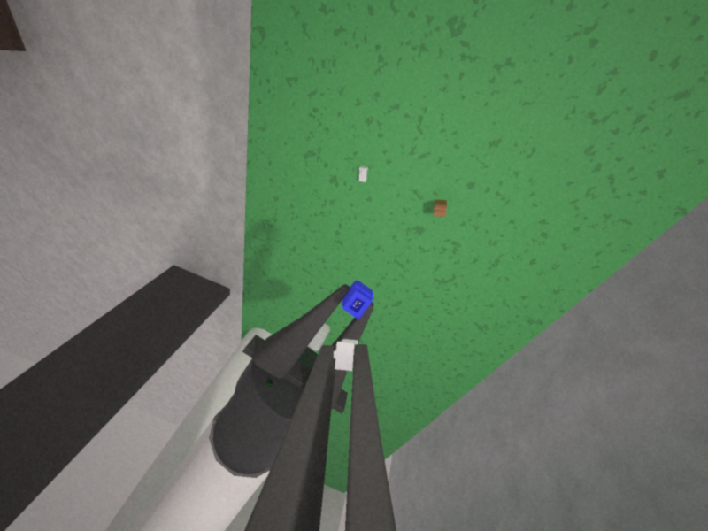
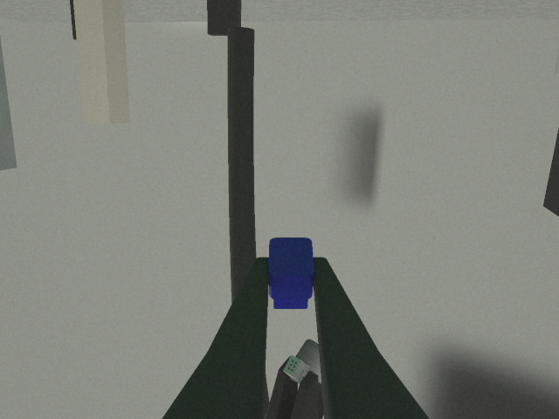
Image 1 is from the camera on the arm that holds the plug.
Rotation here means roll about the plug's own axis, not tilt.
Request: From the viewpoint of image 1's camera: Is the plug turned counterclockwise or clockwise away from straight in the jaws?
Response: Clockwise
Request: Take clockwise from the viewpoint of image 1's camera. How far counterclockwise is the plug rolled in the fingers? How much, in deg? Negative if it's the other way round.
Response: -6
